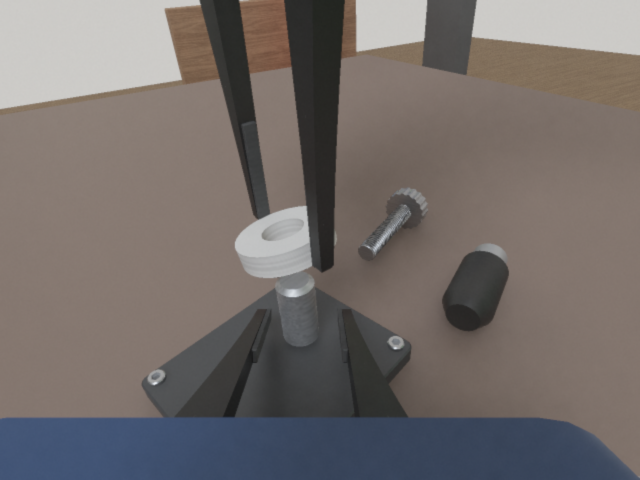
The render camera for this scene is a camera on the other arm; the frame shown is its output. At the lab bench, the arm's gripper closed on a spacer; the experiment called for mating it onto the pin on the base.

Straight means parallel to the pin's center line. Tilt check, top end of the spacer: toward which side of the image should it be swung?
Right

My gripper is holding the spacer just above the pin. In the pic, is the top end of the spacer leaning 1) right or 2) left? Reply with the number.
2

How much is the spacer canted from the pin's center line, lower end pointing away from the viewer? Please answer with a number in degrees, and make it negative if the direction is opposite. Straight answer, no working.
-7

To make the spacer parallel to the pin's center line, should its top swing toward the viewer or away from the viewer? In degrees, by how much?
Toward, 7 degrees

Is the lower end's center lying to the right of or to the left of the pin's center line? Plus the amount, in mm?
Left, 0.2 mm

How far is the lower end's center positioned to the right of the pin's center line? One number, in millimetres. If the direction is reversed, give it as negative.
-0.2
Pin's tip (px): [294, 279]
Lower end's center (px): [289, 249]
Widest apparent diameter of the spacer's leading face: 98 px
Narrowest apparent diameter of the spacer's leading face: 45 px
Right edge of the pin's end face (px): [308, 277]
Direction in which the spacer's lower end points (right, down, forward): [0.26, 0.85, 0.46]
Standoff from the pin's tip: 14.2 mm
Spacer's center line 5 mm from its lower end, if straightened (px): [288, 237]
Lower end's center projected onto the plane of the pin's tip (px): [293, 279]
